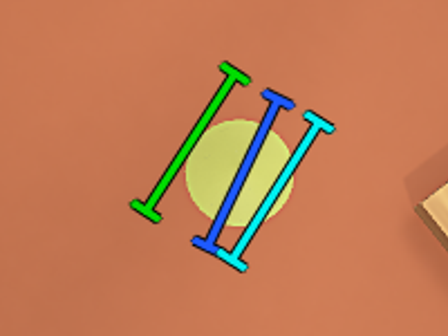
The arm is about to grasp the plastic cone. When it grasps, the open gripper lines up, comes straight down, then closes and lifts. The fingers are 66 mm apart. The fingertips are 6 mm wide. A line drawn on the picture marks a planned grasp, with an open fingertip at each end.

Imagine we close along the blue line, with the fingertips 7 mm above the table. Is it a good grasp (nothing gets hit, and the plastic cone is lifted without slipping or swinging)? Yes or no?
No
